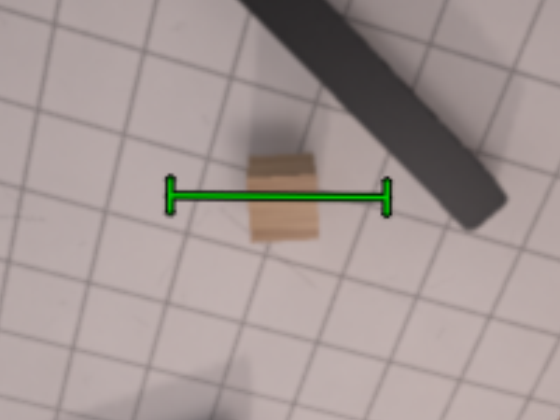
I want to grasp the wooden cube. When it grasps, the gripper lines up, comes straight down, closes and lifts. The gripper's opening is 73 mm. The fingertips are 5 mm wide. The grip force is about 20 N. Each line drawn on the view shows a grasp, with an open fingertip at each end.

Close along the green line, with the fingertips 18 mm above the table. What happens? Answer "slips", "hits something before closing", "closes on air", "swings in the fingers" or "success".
success
